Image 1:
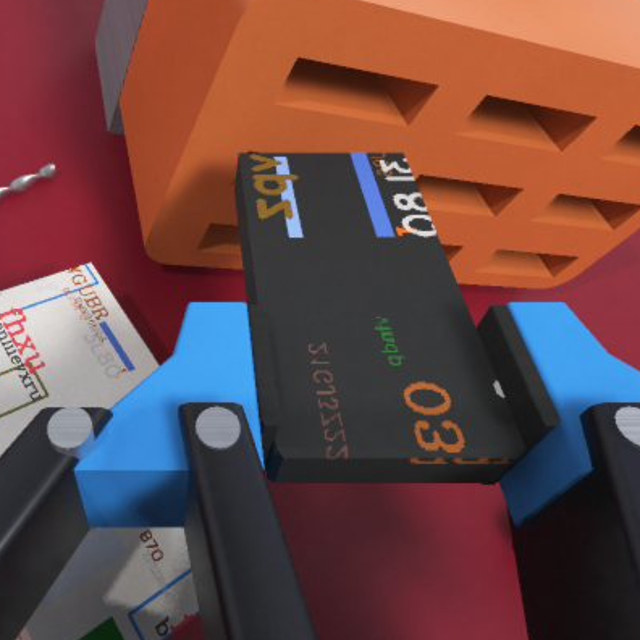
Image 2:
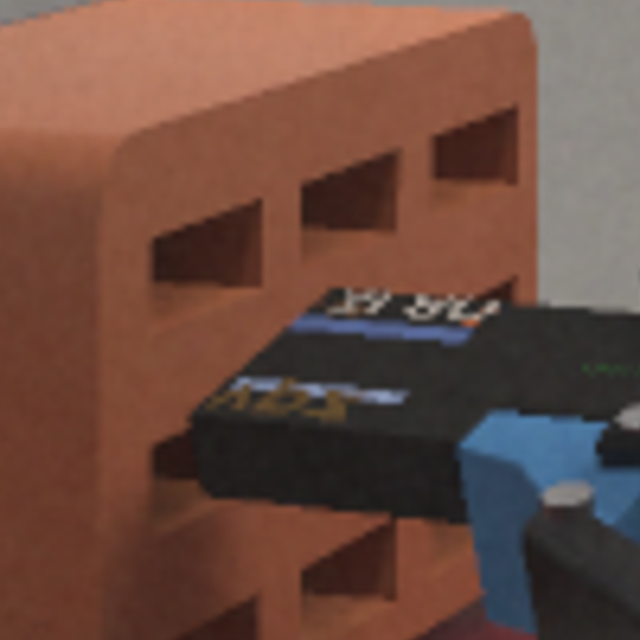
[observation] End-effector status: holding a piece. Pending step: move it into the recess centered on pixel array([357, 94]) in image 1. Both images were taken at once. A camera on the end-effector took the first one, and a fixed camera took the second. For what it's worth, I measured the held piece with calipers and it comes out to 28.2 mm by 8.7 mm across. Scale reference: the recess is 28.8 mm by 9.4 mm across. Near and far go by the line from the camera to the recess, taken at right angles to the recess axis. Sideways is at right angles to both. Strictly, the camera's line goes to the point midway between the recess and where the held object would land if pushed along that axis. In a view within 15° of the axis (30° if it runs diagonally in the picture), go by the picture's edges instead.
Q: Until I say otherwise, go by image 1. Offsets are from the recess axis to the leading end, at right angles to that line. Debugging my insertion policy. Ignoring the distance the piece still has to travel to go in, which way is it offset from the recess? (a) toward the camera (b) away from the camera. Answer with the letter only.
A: b
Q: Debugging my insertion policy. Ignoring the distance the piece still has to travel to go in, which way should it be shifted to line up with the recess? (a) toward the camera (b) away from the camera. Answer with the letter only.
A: a
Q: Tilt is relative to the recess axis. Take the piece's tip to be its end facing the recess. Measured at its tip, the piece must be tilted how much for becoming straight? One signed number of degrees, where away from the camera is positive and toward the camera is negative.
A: -8°
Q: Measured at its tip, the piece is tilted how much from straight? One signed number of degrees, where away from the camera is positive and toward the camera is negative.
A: +8°
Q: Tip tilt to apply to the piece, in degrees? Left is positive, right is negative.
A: +6°
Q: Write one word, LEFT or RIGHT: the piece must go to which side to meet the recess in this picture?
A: RIGHT
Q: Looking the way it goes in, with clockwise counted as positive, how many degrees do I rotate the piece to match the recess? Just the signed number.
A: +17
